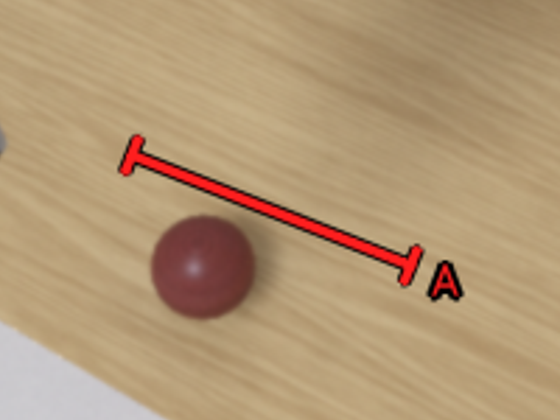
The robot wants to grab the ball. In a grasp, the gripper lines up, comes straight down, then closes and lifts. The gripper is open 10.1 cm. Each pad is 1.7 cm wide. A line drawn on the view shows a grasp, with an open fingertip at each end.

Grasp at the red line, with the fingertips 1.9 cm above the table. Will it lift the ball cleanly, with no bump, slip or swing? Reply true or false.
false
